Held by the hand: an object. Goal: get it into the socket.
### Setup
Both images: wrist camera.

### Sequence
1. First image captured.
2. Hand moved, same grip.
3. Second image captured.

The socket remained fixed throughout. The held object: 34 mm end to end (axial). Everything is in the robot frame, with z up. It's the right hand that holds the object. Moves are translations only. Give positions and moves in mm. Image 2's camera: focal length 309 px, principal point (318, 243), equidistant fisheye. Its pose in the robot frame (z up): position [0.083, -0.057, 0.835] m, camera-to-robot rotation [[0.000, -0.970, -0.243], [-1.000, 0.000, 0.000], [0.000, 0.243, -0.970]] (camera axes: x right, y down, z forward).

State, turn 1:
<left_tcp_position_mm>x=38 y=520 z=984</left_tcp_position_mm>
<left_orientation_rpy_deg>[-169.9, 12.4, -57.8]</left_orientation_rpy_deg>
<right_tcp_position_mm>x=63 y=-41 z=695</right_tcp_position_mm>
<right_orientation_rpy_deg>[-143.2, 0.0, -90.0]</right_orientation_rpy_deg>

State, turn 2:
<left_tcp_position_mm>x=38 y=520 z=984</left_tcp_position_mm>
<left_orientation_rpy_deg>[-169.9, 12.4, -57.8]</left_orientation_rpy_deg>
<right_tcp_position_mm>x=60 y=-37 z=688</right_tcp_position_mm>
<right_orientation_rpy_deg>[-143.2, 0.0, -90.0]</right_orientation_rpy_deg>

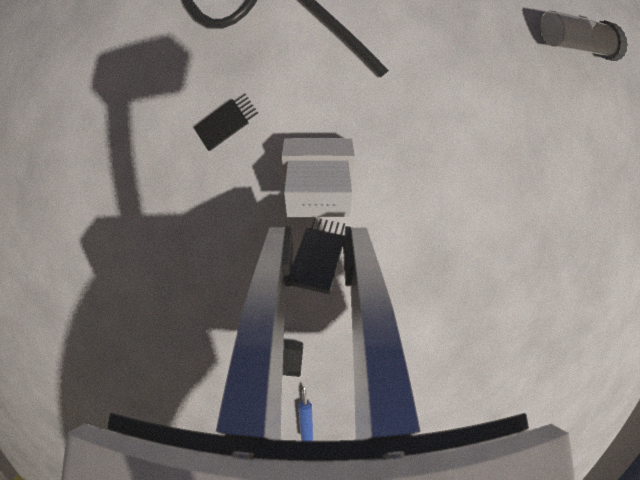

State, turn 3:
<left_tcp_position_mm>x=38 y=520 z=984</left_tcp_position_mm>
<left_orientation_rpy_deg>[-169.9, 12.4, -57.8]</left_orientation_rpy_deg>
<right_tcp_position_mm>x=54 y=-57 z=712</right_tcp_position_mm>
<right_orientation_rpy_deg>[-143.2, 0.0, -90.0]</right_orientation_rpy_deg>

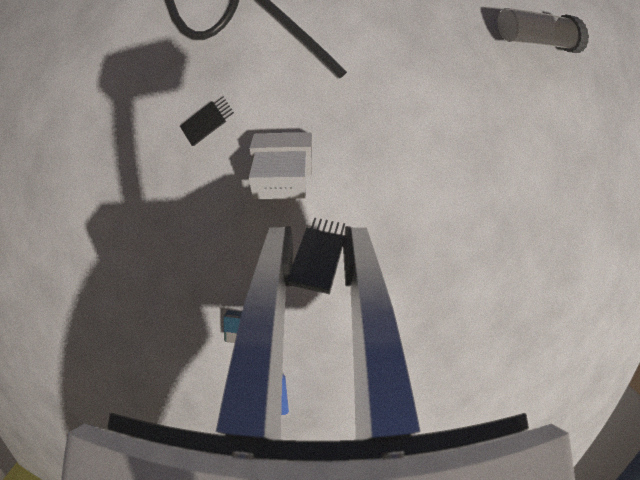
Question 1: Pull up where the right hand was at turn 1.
x=63 y=-41 z=695
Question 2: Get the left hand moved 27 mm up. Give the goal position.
x=38 y=520 z=1011
